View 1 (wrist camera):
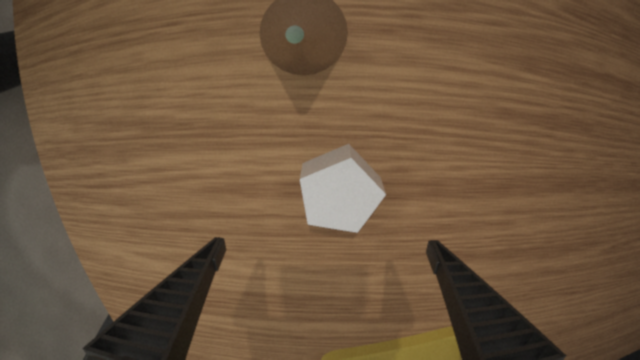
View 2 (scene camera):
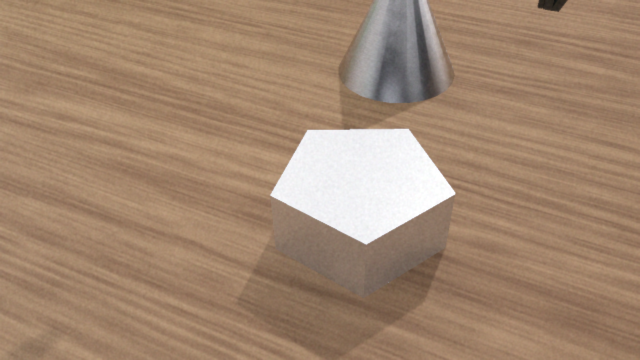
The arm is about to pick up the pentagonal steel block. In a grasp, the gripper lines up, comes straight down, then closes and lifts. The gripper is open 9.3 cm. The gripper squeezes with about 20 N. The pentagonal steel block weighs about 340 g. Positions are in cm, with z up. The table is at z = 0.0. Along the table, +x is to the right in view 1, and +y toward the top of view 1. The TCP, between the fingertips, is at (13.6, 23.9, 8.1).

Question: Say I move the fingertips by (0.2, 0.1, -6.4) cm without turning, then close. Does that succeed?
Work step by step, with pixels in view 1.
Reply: Open fingertips: (256, 178) and (404, 180)
Their height above the table: 1.7 cm
Way in: clear.
The fingers overlap it by 0.6 cm from their tips.
Width at the pads: 4.7 cm
Once gripped, the pads press on it about 20° from head-on.
Weight: about 340 g
Center of mass: (340, 190), 1.0 cm horizontally from the middle of where it's gripped
The pads can hold that.
Answer: Yes.

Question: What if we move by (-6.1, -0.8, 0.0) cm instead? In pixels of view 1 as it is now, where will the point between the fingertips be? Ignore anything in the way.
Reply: (200, 254)

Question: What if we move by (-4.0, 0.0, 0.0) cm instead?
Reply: (239, 244)

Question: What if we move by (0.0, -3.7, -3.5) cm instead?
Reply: (326, 256)

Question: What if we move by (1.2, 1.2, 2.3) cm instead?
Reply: (357, 262)
